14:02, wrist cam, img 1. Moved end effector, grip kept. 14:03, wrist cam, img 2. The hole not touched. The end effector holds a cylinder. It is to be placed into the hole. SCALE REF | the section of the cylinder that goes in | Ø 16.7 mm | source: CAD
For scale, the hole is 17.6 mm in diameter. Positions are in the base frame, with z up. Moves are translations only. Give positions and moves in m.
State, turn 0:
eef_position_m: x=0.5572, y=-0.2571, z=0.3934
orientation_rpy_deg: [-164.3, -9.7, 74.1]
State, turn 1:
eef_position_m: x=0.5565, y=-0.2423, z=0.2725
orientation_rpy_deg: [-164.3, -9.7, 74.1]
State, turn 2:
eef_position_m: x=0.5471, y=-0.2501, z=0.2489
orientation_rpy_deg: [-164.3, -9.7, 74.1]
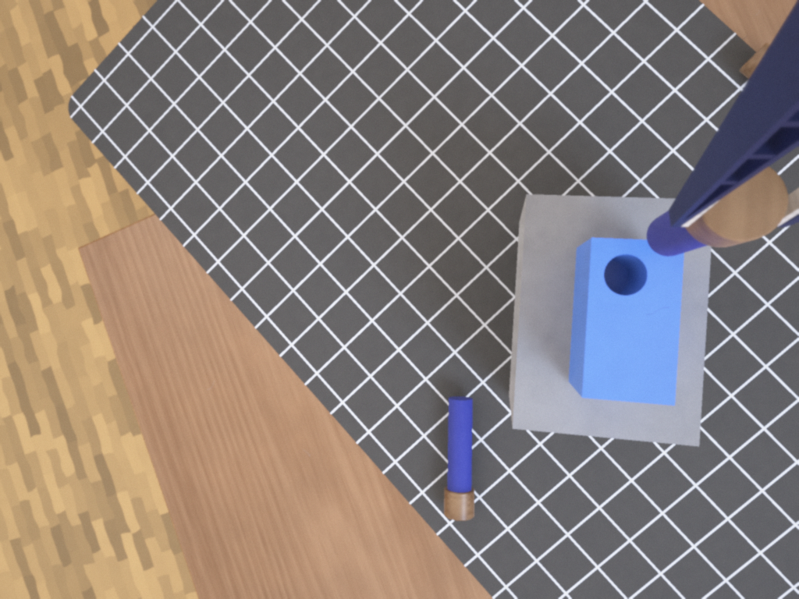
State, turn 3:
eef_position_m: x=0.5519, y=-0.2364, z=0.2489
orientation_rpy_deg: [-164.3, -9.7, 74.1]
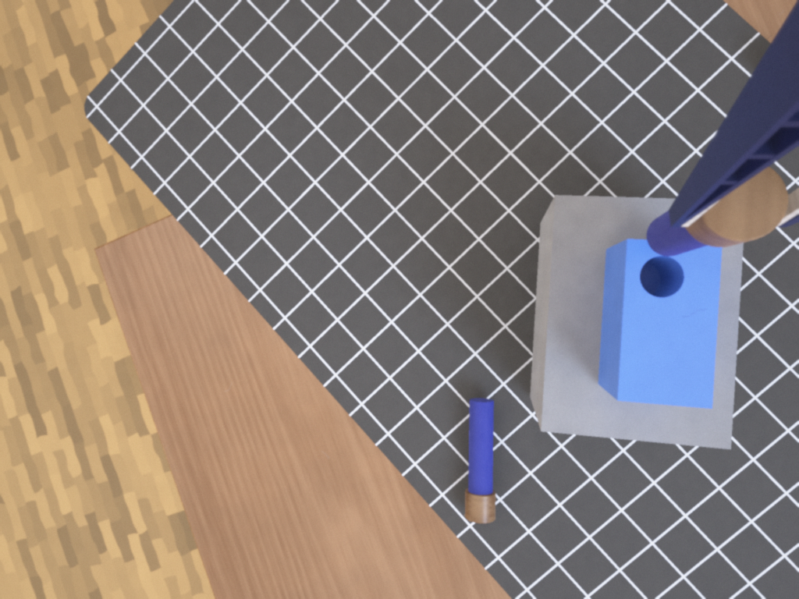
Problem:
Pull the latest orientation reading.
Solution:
[-164.3, -9.7, 74.1]
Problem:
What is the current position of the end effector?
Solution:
x=0.5519, y=-0.2364, z=0.2489
